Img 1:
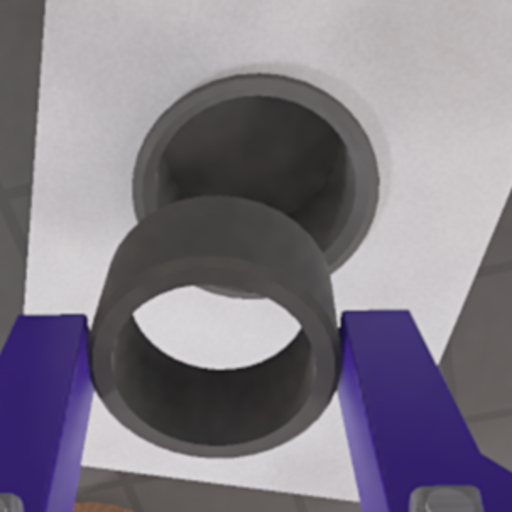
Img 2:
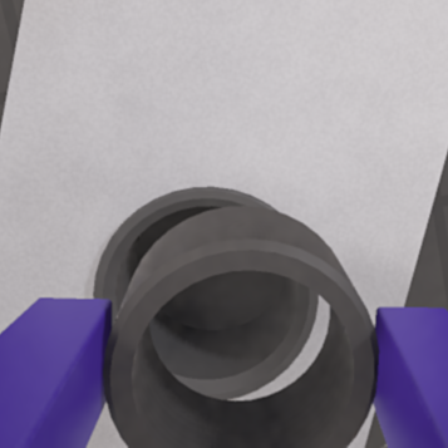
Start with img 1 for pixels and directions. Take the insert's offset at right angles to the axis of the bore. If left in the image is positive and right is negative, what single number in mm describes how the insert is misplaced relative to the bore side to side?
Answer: +7 mm

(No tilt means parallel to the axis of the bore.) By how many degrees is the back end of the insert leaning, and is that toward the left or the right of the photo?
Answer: 2°, toward the left.

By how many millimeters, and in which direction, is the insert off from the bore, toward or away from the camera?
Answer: 6 mm away from the camera
